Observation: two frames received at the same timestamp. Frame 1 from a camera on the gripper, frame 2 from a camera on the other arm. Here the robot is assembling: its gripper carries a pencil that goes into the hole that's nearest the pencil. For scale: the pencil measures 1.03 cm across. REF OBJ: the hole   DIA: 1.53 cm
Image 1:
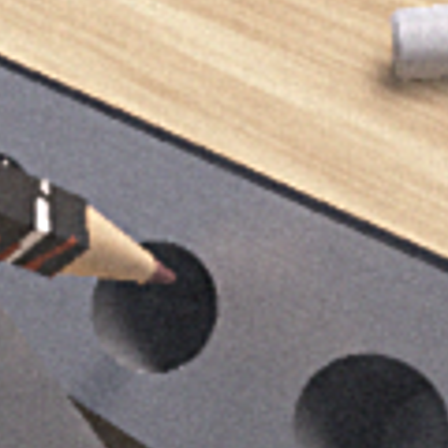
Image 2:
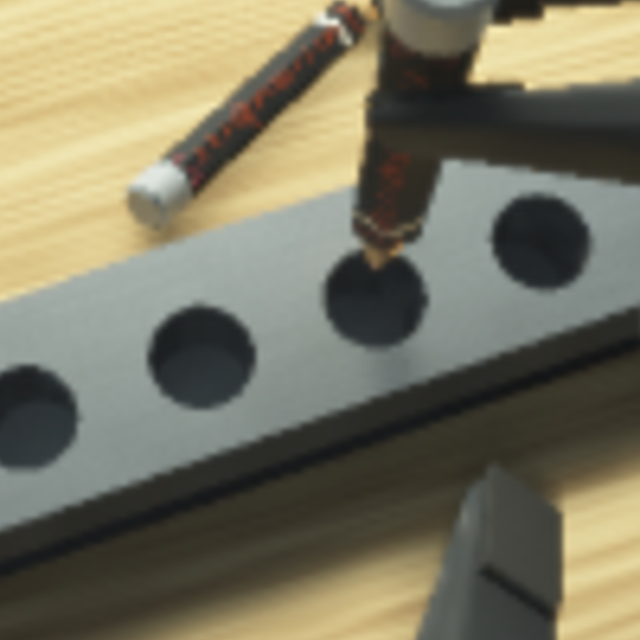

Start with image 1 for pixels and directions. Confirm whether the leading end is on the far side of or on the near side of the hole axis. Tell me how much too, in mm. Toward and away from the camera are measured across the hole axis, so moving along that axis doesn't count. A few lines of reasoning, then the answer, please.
Image 1: leading end at (170, 278), hole at (152, 306)
Image 2: leading end at (375, 267), hole at (375, 297)
Let g be the gap along the axis, d the offset away from image 1's camera, and s the offset downward in image 1
s ≈ -3.7 mm
In image 1 it looks -0.7 mm out along the axis: 0.49 g + 0.87 d + 0.02 s = -0.7
In image 2 it looks 4.1 mm out along the axis: 0.3 g - 0.7 d - 0.64 s = 4.1
Solving: g = 1.8 mm, d = -1.7 mm
Final answer: 1.7 mm to the near side
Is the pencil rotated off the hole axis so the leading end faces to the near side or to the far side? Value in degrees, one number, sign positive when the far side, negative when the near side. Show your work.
If it were straight, the pencil would be seen about 29° from end-on
It's seen about 32° from end-on
Its tail end leans 32 - 29 = 3° to the far side, so its leading end points to the near side
Final answer: -3
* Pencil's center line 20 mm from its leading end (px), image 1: (68, 237)
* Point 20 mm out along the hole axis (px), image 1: (58, 270)
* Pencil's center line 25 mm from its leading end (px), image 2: (387, 213)
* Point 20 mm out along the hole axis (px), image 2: (391, 254)
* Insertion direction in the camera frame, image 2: [-0.15, 0.23, 0.96]
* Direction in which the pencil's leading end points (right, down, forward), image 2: [-0.11, 0.21, 0.97]
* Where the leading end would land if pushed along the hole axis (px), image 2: (373, 270)
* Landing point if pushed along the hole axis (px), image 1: (177, 281)
